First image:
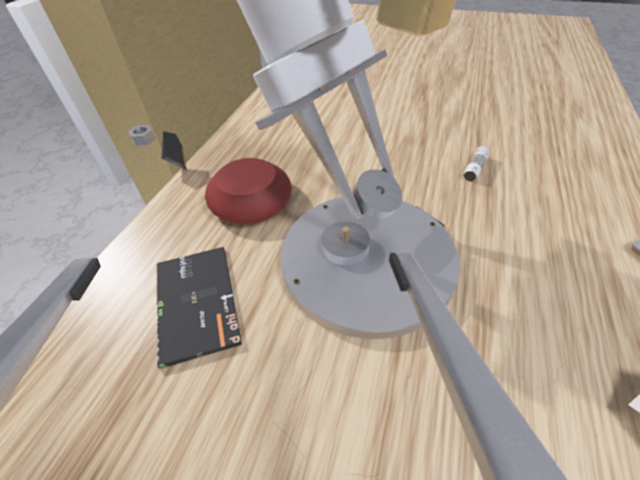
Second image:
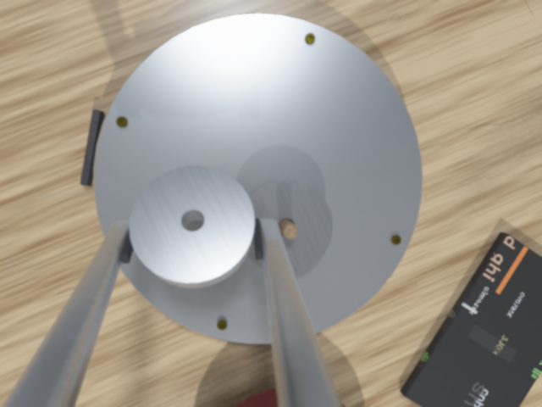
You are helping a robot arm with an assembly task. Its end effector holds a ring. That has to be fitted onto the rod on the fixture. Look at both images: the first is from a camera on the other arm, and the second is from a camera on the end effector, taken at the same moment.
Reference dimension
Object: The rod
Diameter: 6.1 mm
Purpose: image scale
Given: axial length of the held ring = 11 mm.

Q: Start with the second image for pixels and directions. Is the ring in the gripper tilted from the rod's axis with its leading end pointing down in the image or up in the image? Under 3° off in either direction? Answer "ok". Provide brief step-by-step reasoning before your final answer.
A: Leading end at (196, 230)
10 mm back along its center line: (193, 221)
If it were straight, that would be at (193, 234)
The difference has a component of 13.1 px up in the image
At about 2.99 px/mm, that's 13.1 / 2.99 = 4.4 mm
Its back end leans asin(4.4 / 10) = 26° that way, so its leading end points down in the image
Answer: Down
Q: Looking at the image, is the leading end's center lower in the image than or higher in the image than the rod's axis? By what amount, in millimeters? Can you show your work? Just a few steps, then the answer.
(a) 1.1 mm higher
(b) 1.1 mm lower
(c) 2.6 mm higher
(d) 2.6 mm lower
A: Leading end at (196, 230), rod at (290, 231)
Gap along the axis ≈ 11.0 mm
Pushed straight on, it lands at (198, 226)
Its miss has a component of 6.5 px up in the image
Scale that way ≈ 2.53 px/mm
Offset = 6.5 / 2.53 = 2.6 mm
Answer: c
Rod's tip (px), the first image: (345, 228)
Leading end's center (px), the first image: (374, 196)
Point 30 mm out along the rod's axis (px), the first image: (346, 201)
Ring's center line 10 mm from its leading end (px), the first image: (380, 190)
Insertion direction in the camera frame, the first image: [0.03, 0.68, 0.74]
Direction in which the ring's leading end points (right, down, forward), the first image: [-0.32, 0.42, 0.85]
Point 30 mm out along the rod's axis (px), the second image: (305, 245)
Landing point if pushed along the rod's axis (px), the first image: (373, 206)
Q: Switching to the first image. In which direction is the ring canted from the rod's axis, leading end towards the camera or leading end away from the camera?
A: Away
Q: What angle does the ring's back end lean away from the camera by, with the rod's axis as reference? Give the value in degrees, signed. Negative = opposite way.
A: -14
